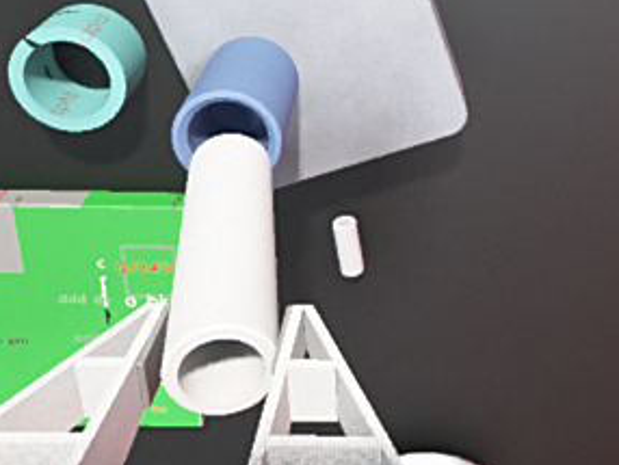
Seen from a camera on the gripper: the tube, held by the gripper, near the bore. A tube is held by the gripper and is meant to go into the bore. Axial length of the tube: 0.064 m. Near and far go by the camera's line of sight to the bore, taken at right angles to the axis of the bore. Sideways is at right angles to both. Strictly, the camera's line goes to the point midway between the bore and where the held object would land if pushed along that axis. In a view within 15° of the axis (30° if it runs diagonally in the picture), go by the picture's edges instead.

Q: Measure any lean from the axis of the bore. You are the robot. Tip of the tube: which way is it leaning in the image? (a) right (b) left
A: b
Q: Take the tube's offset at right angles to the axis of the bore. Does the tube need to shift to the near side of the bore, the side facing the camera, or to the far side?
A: far
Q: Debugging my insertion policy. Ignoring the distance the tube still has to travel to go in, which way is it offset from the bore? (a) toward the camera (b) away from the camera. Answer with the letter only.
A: a
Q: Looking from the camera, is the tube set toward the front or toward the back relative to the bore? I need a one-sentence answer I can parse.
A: It is set toward the front.
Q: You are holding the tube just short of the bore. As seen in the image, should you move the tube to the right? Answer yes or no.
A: No
